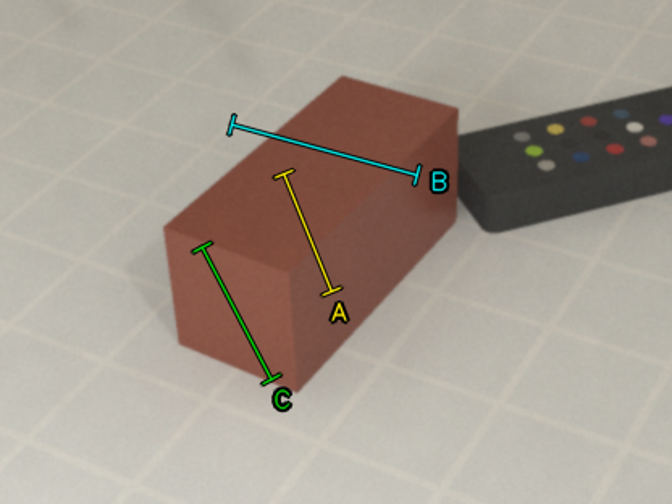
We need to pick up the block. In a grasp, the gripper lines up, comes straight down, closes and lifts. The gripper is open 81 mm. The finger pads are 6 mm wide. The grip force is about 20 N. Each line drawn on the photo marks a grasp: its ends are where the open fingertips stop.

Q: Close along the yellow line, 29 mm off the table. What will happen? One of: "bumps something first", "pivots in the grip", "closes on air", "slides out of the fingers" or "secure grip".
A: bumps something first
